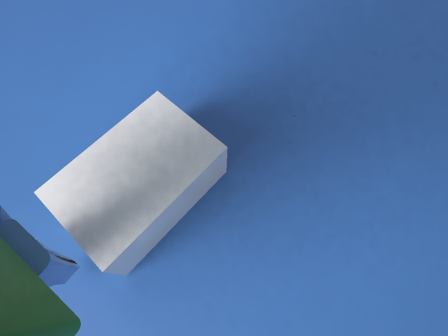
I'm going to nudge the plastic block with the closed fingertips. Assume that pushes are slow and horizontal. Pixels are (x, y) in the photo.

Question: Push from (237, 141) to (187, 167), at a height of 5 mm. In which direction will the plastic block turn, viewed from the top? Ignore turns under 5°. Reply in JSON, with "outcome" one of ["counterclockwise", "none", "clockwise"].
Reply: {"outcome": "none"}
